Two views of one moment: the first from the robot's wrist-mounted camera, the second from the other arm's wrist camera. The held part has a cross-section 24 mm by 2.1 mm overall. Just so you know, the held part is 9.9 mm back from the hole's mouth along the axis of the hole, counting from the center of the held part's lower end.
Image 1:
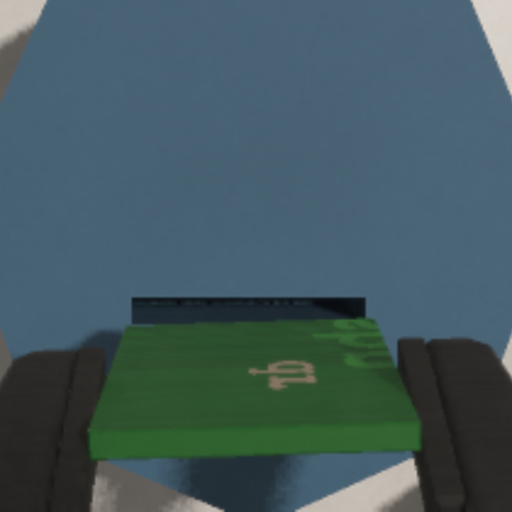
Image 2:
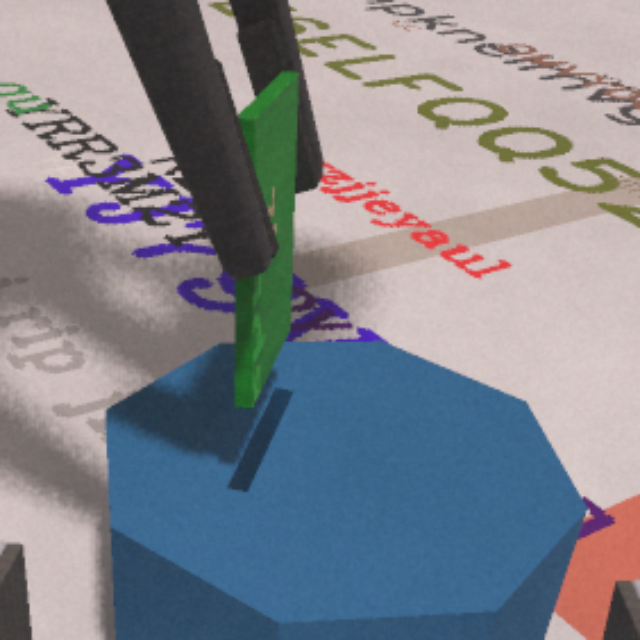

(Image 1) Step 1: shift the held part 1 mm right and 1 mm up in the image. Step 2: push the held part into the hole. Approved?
No. Tilt the held part's back end 5.3° right and 4.0° up in the image, pivoting on its leading end. Roll it 2.6° clockwise, as seen from its back end. Then make that move, and guide it straight in.
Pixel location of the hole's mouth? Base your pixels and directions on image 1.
(249,310)
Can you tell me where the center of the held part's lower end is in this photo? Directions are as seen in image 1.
(250,332)
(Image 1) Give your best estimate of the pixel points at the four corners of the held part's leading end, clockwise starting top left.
(126,325), (374,317), (375,339), (126,347)
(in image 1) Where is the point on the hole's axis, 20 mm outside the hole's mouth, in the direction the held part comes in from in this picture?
(272,346)
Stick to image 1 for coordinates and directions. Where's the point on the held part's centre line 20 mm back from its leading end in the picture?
(252,393)
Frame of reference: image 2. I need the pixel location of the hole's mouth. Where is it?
(262,436)
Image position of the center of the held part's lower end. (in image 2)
(264,366)
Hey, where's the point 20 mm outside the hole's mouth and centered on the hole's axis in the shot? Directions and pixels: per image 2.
(272,296)
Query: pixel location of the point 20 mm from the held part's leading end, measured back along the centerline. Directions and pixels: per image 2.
(267,204)
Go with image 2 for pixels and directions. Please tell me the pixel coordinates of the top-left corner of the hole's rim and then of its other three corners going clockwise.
(275,387), (294,391), (247,492), (226,488)
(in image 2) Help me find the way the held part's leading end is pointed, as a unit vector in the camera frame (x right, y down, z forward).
[-0.03, 0.81, 0.58]
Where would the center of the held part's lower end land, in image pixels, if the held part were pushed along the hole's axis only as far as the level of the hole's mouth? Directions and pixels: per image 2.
(260,432)
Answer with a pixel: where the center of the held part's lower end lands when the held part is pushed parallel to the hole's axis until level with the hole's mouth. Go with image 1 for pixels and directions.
(240,316)
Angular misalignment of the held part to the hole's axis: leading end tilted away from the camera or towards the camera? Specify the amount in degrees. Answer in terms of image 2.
6.1° towards
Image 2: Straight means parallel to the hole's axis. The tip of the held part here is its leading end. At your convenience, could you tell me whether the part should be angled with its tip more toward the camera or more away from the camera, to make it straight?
Away
